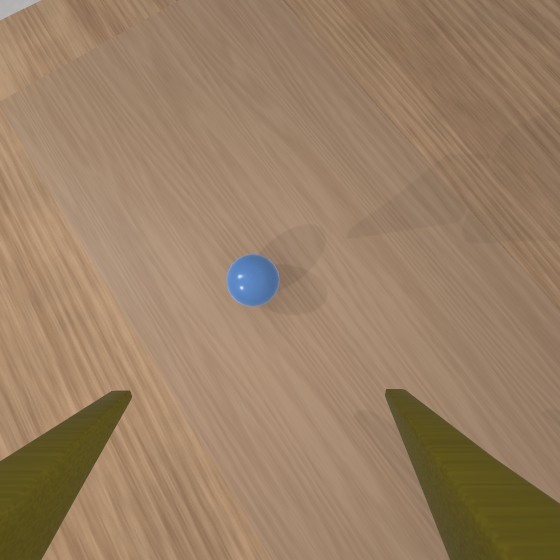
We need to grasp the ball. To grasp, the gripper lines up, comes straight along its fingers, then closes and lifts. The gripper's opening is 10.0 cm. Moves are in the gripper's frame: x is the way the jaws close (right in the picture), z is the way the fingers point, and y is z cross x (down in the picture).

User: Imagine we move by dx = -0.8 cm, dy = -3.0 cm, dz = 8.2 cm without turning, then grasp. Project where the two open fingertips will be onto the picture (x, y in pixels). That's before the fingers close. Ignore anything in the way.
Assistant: (179, 260) and (329, 259)

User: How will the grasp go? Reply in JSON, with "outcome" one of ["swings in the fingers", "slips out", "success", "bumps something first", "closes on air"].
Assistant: {"outcome": "slips out"}

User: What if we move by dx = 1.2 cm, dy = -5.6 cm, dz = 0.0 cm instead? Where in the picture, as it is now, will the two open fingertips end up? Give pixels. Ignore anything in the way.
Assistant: (129, 255) and (451, 252)

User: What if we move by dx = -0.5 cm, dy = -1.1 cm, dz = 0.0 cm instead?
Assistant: (112, 371) and (377, 369)
